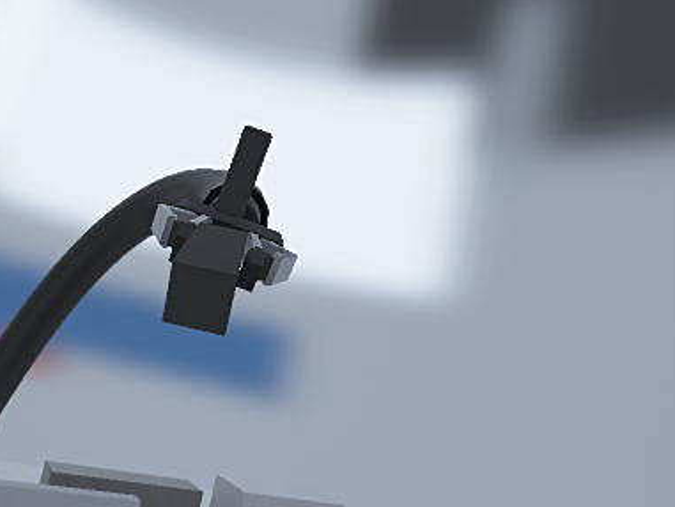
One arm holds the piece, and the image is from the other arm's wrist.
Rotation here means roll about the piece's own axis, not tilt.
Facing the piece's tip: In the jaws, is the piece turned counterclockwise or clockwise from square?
counterclockwise
